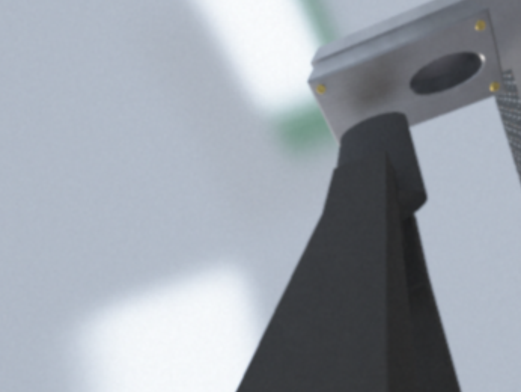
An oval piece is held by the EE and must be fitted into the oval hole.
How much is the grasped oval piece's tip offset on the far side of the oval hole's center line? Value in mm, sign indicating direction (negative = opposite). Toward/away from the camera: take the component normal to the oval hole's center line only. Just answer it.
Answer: +5.4
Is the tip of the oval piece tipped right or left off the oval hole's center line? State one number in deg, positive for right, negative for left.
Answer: 0
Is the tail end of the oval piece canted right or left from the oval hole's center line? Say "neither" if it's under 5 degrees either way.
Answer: neither
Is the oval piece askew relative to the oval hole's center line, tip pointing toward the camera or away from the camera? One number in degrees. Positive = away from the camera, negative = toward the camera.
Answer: 0
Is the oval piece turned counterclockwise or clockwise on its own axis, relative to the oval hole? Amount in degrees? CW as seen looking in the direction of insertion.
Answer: counterclockwise, 1 degree
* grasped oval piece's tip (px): (373, 129)
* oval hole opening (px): (446, 73)
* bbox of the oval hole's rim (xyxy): [410, 52, 483, 94]
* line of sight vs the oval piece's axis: 22 degrees
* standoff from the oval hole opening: 23.7 mm
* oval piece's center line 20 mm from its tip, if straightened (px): (373, 147)
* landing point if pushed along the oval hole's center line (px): (372, 111)
